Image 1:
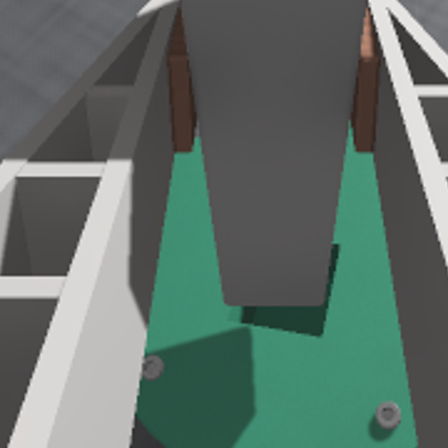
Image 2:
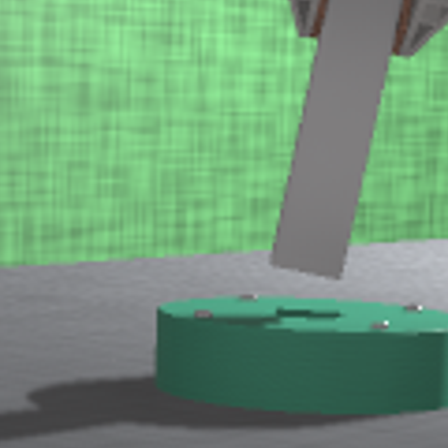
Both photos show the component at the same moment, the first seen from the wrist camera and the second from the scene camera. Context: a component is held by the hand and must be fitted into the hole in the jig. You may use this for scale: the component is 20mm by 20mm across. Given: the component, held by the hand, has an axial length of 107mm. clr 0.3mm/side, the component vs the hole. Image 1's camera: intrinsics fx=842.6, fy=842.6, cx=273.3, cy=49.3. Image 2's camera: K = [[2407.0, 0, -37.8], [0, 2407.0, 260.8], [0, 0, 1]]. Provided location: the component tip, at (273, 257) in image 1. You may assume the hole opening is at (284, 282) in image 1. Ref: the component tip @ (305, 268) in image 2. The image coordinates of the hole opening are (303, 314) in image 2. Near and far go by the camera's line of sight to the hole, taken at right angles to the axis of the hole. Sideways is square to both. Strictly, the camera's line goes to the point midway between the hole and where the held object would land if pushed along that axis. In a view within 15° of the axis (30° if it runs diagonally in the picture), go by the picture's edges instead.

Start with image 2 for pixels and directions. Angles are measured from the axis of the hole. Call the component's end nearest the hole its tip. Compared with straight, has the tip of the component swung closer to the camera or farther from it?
farther

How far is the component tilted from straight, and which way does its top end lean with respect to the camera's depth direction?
2.7 degrees, top end toward the camera

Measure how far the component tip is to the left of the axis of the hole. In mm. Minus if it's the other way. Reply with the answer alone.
0

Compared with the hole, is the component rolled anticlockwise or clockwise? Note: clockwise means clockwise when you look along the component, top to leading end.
Anticlockwise

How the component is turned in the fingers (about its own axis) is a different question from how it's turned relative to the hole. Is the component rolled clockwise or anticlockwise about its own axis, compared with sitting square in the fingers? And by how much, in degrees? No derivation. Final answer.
0.0°
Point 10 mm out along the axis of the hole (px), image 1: (277, 262)
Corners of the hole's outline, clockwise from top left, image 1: (250, 231), (340, 244), (322, 337), (226, 320)
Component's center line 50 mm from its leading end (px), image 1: (273, 134)
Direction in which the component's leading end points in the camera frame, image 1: [0.00, 0.58, 0.81]
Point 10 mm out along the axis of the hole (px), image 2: (305, 278)
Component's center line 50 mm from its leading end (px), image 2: (343, 94)
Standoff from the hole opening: 13 mm
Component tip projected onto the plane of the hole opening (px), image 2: (303, 314)
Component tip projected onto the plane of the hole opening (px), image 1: (284, 282)

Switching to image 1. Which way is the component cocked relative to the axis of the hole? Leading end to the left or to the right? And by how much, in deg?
Left, 8.1°

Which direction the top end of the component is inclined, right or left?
It is inclined to the right.

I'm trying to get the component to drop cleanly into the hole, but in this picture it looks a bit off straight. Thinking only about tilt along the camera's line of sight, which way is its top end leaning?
Toward the camera

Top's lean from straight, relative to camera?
6.1° toward the camera.
